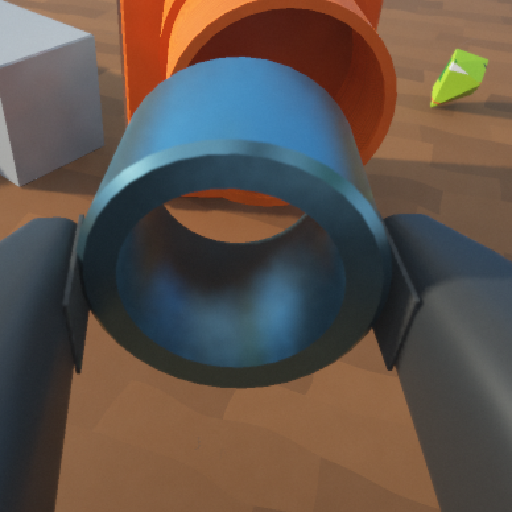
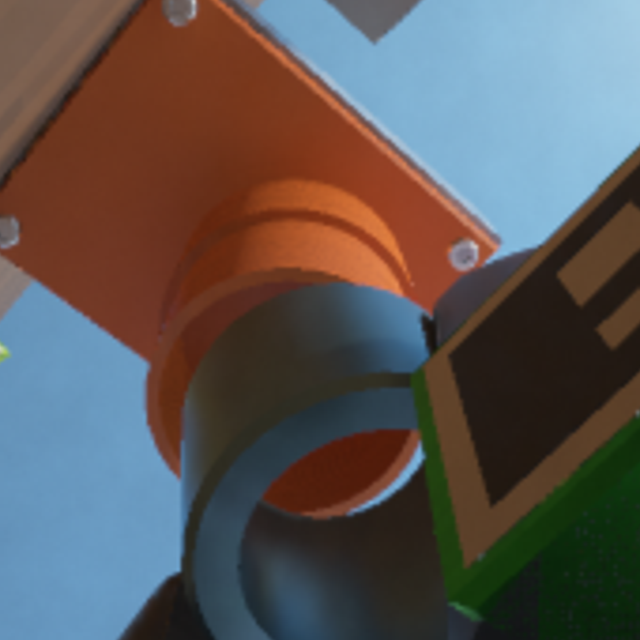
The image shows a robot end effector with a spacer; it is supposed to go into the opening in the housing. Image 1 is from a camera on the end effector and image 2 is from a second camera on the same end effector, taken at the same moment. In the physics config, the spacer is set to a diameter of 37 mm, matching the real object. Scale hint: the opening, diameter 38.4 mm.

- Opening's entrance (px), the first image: [278, 114]
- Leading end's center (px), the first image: [235, 173]
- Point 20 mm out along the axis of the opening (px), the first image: [293, 173]
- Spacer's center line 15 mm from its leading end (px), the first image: [232, 225]
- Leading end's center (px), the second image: [332, 423]
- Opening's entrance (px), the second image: [288, 403]
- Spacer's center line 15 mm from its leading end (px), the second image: [353, 484]
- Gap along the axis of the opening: 20 mm
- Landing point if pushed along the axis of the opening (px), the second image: [327, 360]
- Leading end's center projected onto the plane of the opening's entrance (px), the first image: [229, 114]

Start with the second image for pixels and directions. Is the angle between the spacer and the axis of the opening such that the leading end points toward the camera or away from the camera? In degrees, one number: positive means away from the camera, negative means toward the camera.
1

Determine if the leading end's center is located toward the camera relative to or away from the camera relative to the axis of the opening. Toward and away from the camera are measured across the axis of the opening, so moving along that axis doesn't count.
Toward

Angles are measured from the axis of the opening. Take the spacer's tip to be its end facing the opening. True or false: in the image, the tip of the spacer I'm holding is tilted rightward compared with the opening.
False

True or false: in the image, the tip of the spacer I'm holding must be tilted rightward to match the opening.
True

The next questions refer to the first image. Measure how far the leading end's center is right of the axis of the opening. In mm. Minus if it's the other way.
-9

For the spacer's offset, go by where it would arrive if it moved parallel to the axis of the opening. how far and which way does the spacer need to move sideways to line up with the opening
9 mm right
